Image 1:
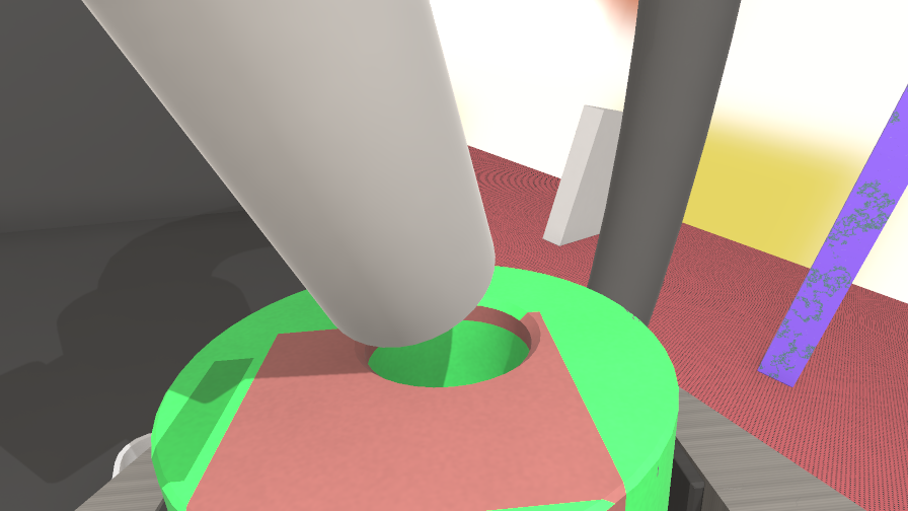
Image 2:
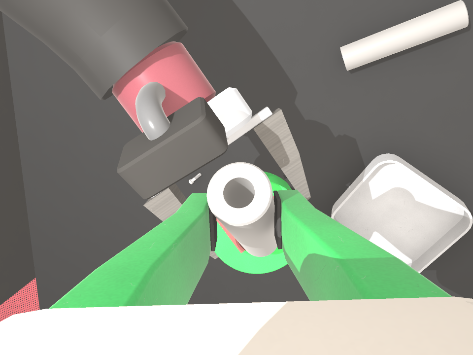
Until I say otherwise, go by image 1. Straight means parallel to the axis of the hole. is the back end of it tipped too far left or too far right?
left
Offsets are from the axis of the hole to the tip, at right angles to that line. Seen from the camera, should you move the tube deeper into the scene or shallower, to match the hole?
Deeper
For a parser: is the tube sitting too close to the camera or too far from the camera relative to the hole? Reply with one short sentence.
It is too close to the camera.
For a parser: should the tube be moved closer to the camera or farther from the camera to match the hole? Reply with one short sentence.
It should be moved farther from the camera.
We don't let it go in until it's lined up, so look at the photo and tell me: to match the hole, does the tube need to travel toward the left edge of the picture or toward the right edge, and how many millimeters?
Toward the right edge, 5 mm
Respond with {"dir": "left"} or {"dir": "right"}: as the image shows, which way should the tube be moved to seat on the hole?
{"dir": "right"}
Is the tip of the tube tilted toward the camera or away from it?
away
